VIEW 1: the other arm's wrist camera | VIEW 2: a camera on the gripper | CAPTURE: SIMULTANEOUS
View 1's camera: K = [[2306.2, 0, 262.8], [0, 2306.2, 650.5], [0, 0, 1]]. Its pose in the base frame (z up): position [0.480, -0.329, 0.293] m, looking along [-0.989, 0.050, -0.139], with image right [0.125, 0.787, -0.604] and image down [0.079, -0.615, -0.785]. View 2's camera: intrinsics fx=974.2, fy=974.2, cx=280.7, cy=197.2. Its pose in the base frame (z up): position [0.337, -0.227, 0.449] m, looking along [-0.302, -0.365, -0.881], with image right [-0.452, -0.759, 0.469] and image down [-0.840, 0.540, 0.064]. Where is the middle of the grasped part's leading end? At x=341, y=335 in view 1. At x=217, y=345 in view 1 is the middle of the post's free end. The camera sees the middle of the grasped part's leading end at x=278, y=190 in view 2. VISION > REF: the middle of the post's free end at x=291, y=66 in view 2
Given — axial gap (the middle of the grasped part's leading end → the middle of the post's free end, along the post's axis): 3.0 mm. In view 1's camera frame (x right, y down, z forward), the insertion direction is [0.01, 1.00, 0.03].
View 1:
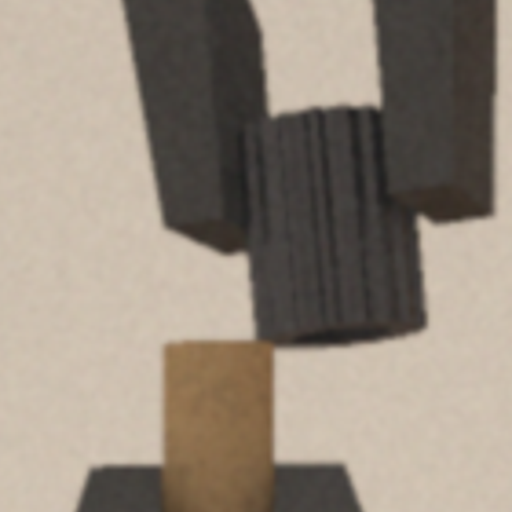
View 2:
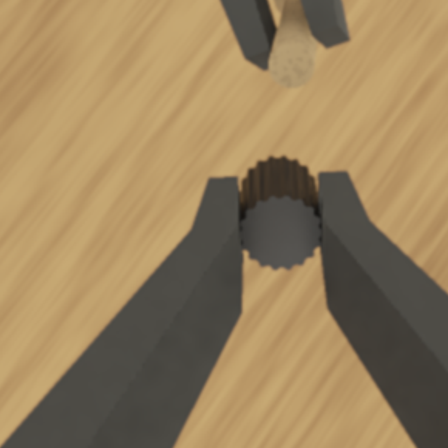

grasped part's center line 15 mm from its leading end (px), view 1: x=326, y=163
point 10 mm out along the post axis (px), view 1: x=216, y=214
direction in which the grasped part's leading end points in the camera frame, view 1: [0.09, 1.00, -0.01]
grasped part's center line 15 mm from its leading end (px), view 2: x=280, y=225
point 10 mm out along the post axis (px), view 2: x=288, y=83
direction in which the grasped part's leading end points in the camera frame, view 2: [-0.02, -0.43, 0.90]
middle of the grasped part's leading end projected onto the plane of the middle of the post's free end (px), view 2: x=279, y=184
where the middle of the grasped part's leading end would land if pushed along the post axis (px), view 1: x=342, y=370
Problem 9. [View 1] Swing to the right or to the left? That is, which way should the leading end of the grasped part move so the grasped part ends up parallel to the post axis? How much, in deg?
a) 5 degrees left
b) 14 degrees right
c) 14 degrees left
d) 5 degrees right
a
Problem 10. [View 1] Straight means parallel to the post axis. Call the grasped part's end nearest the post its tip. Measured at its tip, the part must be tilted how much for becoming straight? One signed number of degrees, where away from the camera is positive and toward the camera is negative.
+2°
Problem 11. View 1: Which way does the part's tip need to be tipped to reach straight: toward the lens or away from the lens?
Away from the lens, by 2°.
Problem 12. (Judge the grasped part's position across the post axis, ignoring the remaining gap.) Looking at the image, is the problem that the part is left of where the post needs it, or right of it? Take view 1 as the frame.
It's right of it.
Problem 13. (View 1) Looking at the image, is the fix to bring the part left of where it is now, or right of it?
The fix is to bring it left.
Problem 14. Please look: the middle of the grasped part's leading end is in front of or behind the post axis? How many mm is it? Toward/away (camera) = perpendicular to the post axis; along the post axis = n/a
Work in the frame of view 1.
behind, 22.0 mm
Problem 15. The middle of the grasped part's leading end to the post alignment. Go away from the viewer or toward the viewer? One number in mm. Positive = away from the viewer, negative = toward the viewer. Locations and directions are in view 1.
-22.0
